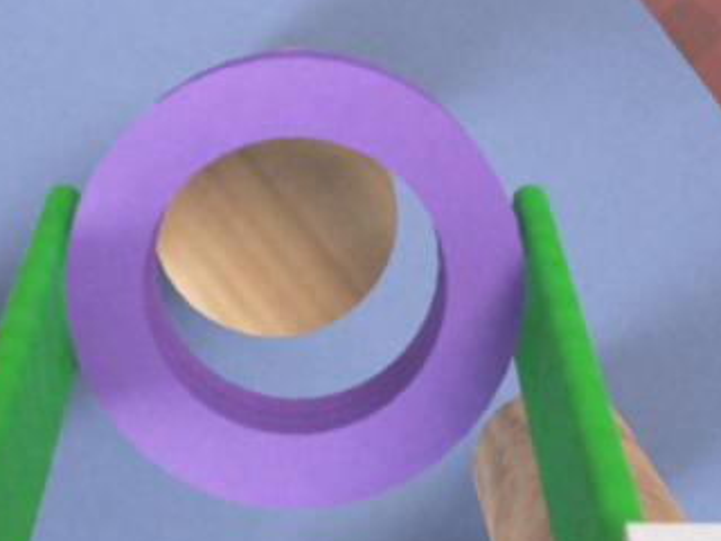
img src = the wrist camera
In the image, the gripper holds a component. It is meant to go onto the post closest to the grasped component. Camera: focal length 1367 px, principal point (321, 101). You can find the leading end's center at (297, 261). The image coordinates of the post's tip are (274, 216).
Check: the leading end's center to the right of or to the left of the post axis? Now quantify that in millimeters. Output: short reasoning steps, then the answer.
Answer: Leading end at (297, 261), post at (274, 216)
Gap along the axis ≈ 11.8 mm
Pushed straight on, it lands at (299, 234)
Its miss has a component of 24.5 px to the right
Scale that way ≈ 10.27 px/mm
Offset = 24.5 / 10.27 = 2.4 mm
Answer: 2.4 mm right
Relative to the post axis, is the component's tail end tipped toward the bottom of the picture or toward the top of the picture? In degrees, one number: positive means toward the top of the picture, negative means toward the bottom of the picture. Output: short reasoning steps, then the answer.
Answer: Leading end at (297, 261)
10 mm back along its center line: (294, 289)
If it were straight, that would be at (294, 289)
The difference has a component of 0.0 px toward the top of the picture
At about 11.99 px/mm, that's 0.0 / 11.99 = 0.0 mm
Its tail end leans asin(0.0 / 10) = 0° that way
Answer: 0
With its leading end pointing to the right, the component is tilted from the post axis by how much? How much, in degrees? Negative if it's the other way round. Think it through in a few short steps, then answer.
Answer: Leading end at (297, 261)
10 mm back along its center line: (294, 289)
If it were straight, that would be at (294, 289)
The difference has a component of 0.0 px to the left
At about 12.25 px/mm, that's 0.0 / 12.25 = 0.0 mm
Its tail end leans asin(0.0 / 10) = 0° that way
Answer: 0
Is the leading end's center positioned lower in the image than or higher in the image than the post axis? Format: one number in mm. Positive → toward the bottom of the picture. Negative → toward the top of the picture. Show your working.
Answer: Leading end at (297, 261), post at (274, 216)
Gap along the axis ≈ 11.8 mm
Pushed straight on, it lands at (299, 234)
Its miss has a component of 17.4 px toward the bottom of the picture
Scale that way ≈ 10.1 px/mm
Offset = 17.4 / 10.1 = 1.7 mm
Answer: 1.7
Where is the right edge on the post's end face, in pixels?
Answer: (397, 216)
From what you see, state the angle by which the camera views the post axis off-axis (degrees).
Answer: 11
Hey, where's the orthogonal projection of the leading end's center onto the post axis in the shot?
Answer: (270, 242)
